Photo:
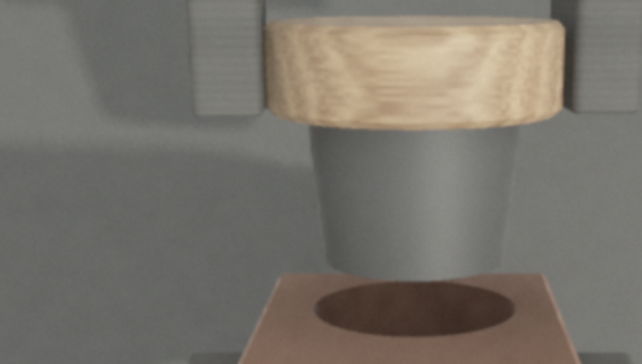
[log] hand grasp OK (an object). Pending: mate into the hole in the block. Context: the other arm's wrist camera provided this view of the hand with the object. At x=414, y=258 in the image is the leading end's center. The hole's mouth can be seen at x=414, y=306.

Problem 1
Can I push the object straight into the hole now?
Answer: Yes. It's lined up and straight, so push it straight in.
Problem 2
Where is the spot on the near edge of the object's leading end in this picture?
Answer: x=414, y=281
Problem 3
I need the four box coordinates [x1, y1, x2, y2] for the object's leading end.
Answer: [325, 238, 503, 280]
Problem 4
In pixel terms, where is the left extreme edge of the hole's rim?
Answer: x=313, y=306
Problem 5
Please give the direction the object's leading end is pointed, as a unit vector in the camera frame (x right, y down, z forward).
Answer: [0.00, 0.96, 0.30]
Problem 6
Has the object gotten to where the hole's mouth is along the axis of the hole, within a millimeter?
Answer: No
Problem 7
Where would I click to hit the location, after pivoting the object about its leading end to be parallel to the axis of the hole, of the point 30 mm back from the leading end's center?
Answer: x=414, y=59
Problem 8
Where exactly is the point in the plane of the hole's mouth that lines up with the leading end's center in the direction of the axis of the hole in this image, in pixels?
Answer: x=414, y=306
